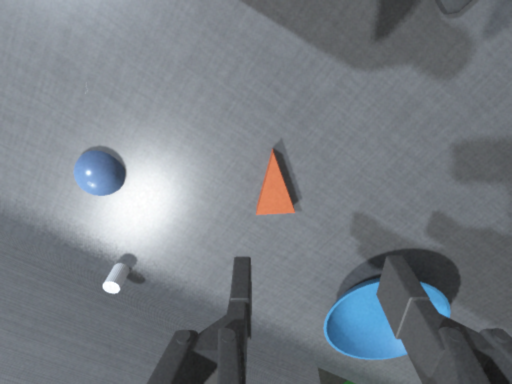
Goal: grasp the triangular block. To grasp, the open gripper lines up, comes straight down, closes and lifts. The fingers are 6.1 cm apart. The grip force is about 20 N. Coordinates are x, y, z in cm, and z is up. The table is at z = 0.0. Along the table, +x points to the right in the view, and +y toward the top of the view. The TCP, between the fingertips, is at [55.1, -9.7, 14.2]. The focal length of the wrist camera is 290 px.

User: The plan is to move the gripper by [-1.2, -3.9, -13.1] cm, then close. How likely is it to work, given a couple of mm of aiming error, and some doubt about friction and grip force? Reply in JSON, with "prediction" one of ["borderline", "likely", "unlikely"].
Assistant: {"prediction": "borderline"}

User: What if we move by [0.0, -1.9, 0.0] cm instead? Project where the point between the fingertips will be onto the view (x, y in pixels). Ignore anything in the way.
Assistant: [312, 303]

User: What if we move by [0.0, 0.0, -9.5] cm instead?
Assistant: [294, 182]

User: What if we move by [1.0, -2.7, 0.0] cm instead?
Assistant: [330, 313]

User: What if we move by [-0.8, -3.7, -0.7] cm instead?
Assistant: [291, 315]

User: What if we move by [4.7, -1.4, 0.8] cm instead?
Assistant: [415, 310]

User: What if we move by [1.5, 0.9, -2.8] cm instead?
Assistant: [335, 225]

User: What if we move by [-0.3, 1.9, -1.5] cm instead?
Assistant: [308, 225]

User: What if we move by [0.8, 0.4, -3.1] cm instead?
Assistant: [320, 229]
